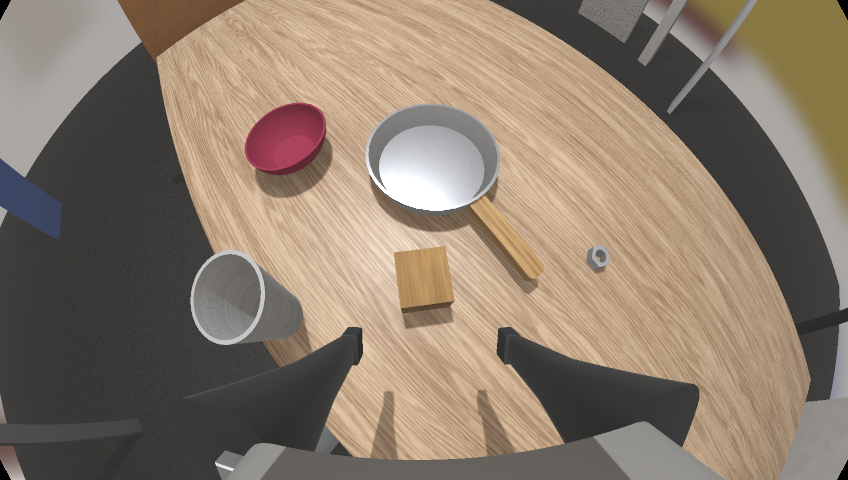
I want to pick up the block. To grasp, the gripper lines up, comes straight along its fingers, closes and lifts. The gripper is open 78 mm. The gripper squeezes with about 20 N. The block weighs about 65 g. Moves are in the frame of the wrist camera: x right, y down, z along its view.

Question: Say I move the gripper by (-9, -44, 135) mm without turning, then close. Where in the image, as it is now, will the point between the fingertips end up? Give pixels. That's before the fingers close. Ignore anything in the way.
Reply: (419, 254)

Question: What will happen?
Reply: It's held firmly, and lifts cleanly.
